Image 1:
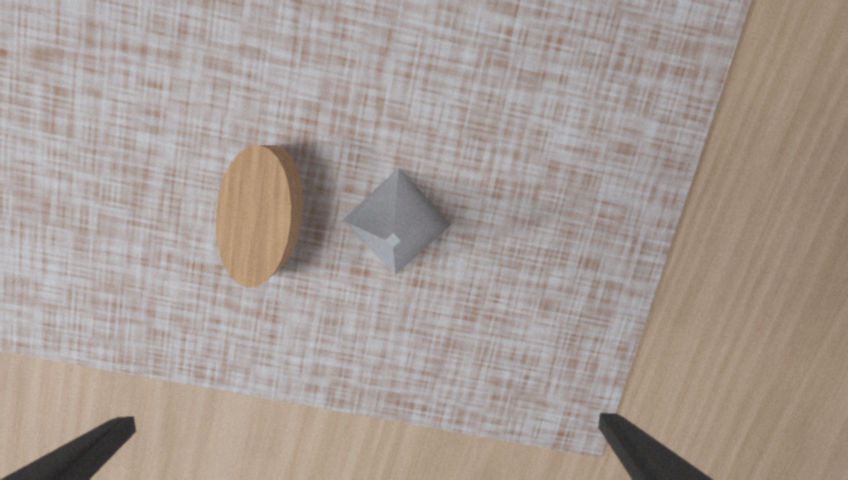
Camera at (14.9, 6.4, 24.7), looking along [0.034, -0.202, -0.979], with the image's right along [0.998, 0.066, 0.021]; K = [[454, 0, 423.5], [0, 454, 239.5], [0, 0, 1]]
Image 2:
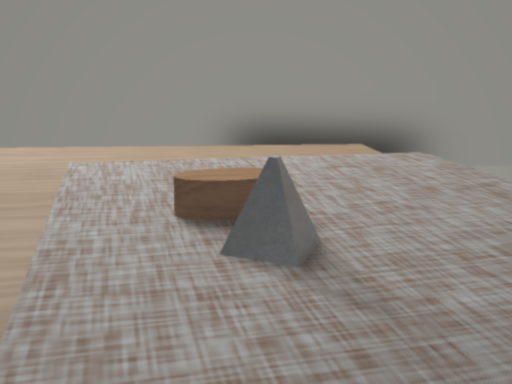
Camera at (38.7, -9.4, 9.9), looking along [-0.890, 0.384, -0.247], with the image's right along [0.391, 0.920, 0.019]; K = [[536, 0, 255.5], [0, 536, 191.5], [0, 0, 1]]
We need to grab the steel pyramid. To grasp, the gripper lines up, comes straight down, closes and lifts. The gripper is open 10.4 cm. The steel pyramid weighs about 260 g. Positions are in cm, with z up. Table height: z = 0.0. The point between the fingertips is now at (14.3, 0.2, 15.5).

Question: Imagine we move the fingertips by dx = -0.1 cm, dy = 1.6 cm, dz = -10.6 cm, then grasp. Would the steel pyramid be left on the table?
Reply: Yes

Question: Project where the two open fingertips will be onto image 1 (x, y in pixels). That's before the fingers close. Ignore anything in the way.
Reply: (274, 247) and (507, 248)

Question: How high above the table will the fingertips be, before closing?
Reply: 4.9 cm

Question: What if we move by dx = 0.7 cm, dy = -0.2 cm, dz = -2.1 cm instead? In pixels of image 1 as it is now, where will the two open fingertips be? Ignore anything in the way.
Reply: (210, 383) and (593, 381)

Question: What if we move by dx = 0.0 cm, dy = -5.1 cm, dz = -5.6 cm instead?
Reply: (237, 456) and (519, 453)

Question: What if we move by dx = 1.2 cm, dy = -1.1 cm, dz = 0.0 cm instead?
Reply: (194, 468) and (643, 464)
